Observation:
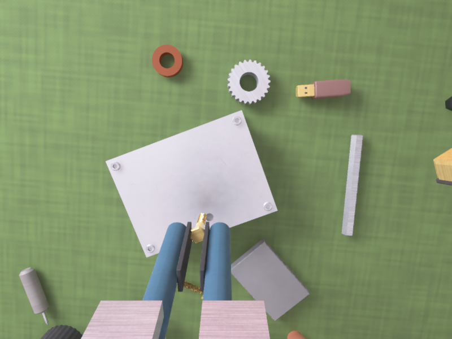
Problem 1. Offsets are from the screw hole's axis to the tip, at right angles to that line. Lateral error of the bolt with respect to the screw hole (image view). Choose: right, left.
Left
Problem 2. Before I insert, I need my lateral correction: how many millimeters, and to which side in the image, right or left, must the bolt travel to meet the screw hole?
4.6 mm, right
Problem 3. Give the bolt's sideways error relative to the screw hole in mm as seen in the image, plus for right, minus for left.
-4.6 mm
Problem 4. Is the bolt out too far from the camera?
No
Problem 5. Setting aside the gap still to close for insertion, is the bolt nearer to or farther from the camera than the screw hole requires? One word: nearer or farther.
nearer
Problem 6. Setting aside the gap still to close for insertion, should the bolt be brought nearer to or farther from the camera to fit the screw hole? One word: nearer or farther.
farther
